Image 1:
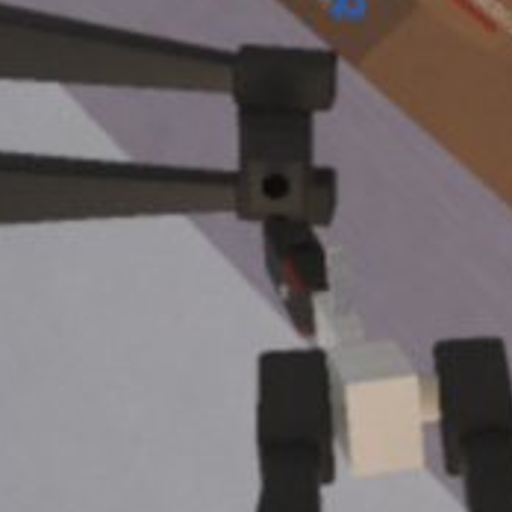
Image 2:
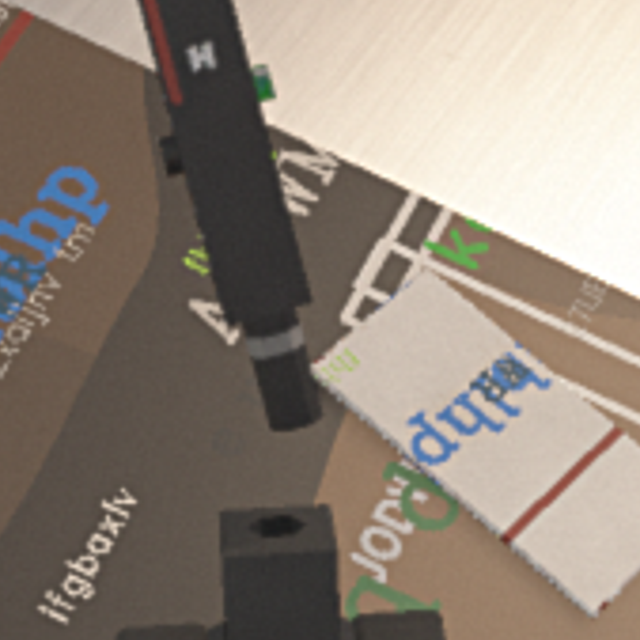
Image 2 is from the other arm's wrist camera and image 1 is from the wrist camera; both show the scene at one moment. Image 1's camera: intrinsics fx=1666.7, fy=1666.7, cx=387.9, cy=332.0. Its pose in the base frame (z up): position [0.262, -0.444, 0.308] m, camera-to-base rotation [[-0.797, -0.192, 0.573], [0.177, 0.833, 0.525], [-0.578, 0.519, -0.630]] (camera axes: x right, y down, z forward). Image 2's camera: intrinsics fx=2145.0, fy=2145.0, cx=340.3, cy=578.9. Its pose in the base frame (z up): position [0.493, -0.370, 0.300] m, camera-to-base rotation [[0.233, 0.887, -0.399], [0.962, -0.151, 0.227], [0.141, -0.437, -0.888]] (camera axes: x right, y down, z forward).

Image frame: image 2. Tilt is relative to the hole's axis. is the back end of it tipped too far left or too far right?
left

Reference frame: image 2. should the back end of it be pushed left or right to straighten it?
right

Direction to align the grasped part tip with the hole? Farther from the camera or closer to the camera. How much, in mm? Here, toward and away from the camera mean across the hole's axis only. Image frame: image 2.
0 mm

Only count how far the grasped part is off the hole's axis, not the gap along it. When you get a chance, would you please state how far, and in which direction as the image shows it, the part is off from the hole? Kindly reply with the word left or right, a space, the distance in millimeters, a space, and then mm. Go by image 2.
right 2 mm

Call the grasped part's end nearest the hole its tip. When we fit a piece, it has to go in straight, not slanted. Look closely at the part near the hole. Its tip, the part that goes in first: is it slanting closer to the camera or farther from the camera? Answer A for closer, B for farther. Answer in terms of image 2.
A

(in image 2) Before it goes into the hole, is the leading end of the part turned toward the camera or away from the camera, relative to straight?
toward
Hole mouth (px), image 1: [275, 186]
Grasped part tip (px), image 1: [276, 225]
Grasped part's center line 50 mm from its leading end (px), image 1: [340, 344]
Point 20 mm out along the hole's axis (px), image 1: [276, 252]
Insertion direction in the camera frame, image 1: [-0.06, -0.53, 0.85]
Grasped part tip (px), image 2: [297, 424]
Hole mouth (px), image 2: [276, 526]
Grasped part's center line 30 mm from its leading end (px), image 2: [194, 36]
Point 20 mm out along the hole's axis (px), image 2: [265, 282]
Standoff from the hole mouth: 9 mm
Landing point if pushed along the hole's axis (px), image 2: [301, 525]
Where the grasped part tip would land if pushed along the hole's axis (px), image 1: [275, 198]
